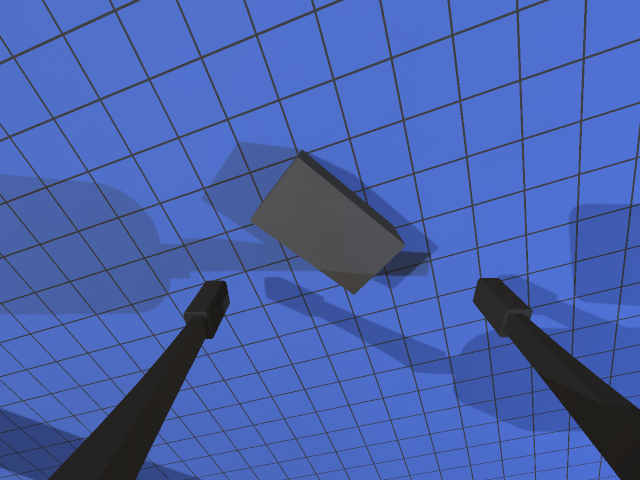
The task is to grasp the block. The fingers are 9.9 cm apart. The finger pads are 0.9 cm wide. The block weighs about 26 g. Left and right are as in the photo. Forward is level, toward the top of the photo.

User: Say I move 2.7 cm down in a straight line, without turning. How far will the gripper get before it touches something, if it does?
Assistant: About 1.9 cm
